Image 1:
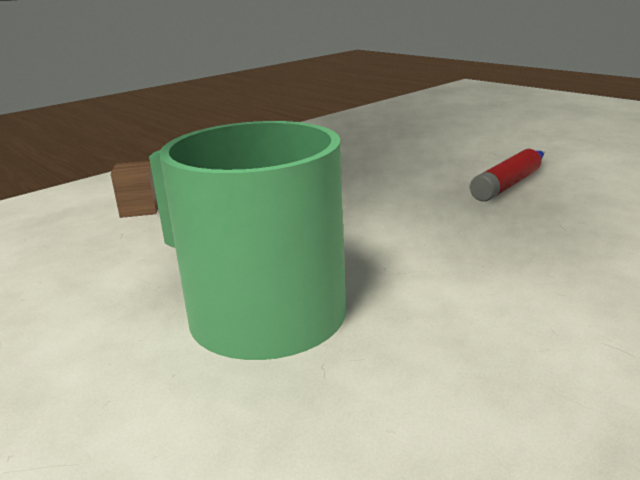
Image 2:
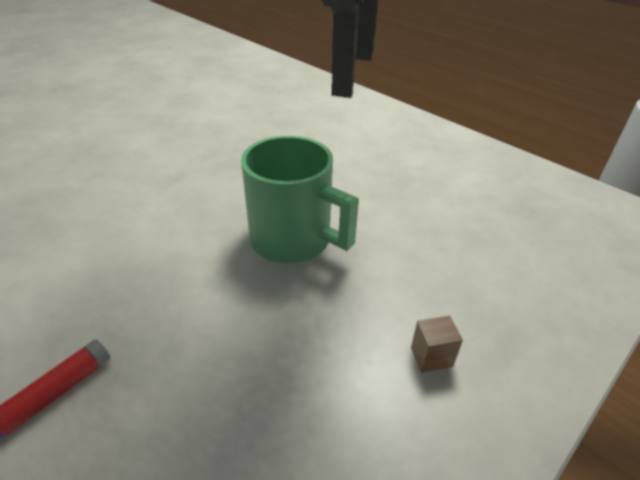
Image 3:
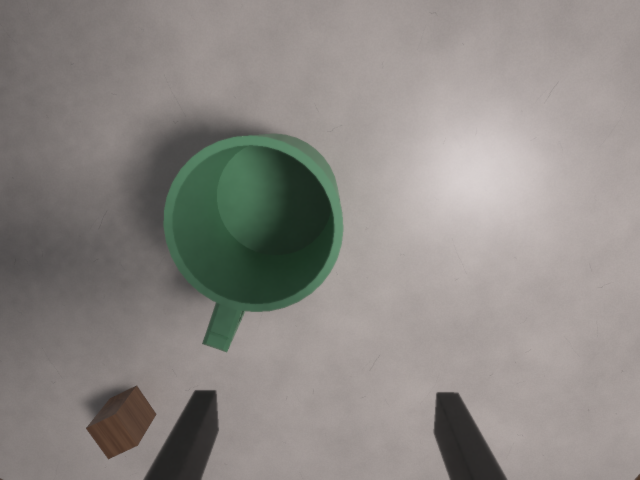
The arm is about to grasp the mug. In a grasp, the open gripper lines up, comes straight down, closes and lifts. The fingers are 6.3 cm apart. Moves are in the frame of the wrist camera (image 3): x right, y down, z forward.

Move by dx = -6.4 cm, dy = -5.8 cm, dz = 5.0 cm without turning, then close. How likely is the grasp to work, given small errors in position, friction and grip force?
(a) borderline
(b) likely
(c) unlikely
a

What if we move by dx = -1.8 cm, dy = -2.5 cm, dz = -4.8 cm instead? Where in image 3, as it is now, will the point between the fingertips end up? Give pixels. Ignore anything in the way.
(233, 375)

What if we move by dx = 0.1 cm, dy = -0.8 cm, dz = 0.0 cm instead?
(328, 383)

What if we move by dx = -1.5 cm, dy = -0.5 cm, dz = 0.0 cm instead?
(273, 395)

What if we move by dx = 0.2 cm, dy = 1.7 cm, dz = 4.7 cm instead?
(330, 410)

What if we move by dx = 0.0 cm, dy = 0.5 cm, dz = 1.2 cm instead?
(325, 412)

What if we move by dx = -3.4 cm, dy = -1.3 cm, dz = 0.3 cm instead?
(211, 363)
